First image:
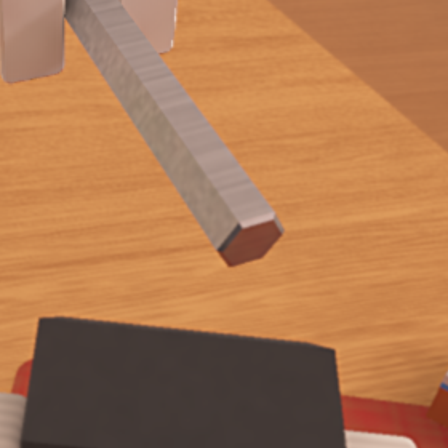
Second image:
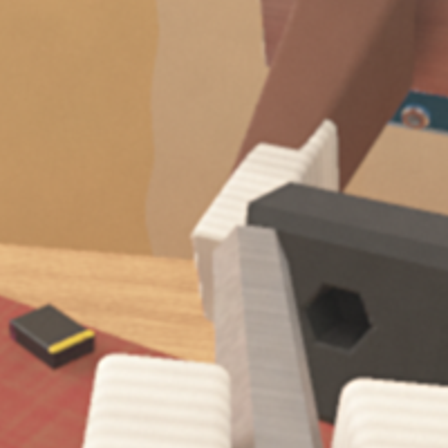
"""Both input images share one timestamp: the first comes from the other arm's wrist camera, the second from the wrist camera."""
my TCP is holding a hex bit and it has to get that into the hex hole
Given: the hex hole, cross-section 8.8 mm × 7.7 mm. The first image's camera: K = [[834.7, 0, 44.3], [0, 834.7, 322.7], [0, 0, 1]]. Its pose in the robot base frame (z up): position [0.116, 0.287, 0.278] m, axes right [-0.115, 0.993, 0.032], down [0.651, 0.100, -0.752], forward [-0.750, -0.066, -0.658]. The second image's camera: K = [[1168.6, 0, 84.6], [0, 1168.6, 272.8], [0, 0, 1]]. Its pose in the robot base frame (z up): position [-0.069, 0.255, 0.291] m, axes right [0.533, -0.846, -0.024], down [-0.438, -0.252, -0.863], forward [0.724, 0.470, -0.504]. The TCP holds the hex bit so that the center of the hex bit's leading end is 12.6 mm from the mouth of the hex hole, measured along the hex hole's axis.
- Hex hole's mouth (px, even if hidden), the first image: (171, 379)
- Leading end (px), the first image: (253, 243)
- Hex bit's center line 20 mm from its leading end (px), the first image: (175, 132)
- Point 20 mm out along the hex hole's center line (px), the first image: (174, 246)
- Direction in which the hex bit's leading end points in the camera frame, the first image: [0.34, 0.75, -0.57]
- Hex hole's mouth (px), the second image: (336, 318)
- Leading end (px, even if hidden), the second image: (249, 255)
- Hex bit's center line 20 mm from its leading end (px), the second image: (257, 323)
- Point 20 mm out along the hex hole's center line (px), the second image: (273, 370)
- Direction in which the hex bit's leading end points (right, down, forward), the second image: [0.10, -0.35, 0.93]
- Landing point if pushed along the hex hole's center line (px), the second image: (291, 231)
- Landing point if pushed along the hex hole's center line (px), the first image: (257, 334)

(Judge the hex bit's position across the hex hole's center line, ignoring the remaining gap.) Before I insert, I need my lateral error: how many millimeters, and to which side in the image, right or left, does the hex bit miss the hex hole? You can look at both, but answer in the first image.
9.0 mm, right

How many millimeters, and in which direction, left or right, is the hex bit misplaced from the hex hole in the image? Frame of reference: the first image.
9.0 mm, right

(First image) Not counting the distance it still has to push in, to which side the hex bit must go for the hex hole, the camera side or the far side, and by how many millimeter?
To the far side, 8.2 mm.

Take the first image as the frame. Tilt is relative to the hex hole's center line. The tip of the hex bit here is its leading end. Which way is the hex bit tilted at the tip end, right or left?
Right

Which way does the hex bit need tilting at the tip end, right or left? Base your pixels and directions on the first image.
Left
